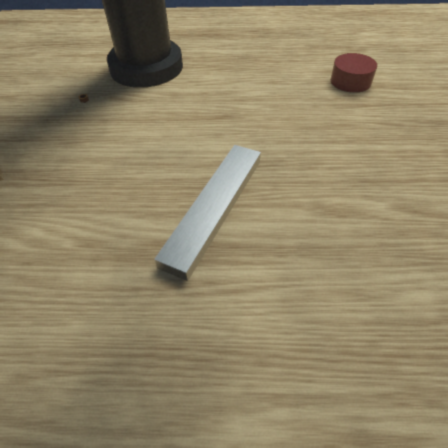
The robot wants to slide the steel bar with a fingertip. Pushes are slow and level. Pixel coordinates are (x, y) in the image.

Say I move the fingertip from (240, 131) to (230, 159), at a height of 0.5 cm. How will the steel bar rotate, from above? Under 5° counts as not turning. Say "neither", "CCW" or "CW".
neither
